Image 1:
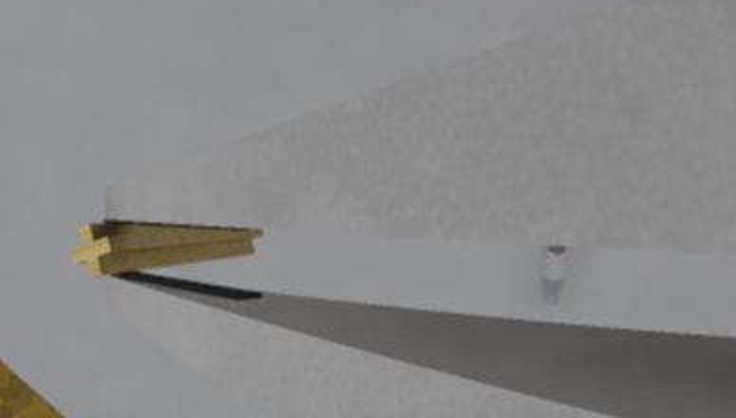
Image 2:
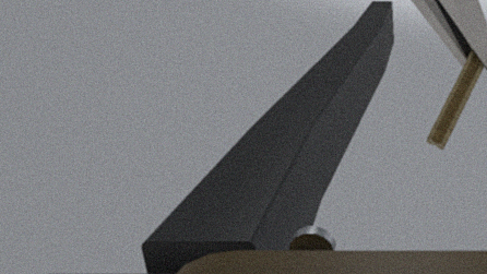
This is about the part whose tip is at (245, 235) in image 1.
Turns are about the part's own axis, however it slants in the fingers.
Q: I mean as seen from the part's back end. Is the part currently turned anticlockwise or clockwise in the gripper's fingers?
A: anticlockwise
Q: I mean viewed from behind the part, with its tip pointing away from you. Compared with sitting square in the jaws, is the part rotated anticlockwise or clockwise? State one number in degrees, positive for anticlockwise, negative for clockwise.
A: 17
